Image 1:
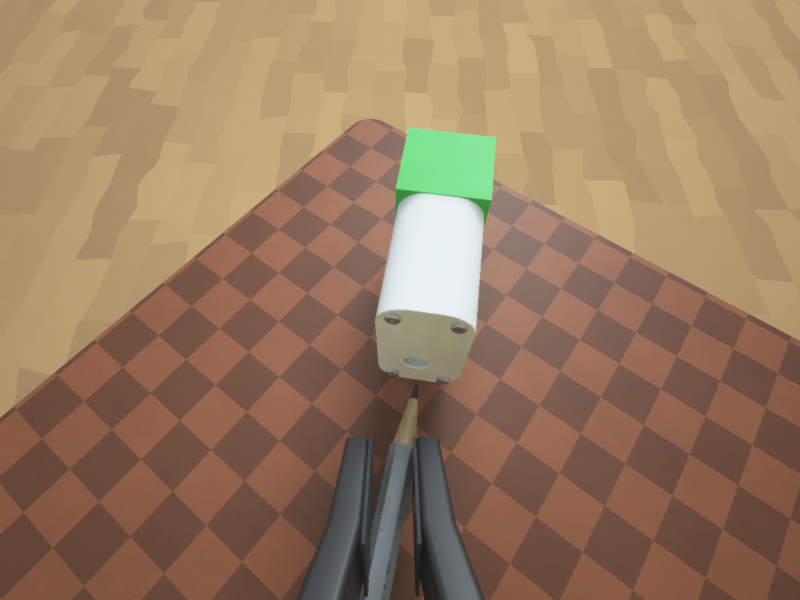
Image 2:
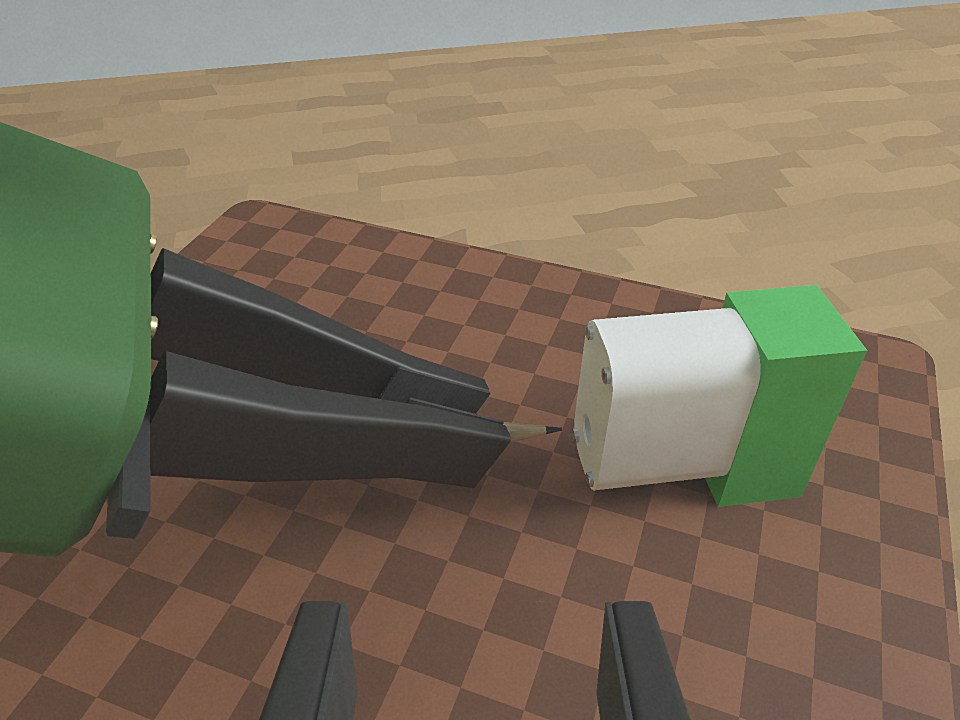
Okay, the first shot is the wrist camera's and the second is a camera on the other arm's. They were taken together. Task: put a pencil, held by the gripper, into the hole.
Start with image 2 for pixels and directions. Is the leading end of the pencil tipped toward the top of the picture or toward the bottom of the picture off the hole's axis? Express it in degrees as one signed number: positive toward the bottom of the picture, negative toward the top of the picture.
2.4
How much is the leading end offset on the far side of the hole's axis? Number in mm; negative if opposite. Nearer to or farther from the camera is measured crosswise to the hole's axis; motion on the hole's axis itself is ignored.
-3
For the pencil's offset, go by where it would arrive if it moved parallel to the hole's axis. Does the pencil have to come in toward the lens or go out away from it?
out
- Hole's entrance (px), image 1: [415, 363]
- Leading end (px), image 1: [416, 384]
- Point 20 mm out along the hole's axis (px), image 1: [407, 418]
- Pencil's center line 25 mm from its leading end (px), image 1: [401, 459]
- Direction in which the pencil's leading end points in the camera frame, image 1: [0.21, -0.86, 0.47]
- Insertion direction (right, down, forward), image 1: [0.15, -0.86, 0.48]
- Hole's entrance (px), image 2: [586, 429]
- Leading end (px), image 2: [561, 429]
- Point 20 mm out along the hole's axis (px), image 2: [526, 436]
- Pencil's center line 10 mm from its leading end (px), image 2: [530, 431]
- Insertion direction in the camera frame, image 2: [0.99, -0.09, 0.12]
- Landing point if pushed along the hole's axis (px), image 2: [588, 426]
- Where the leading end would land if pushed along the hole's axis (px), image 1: [420, 360]
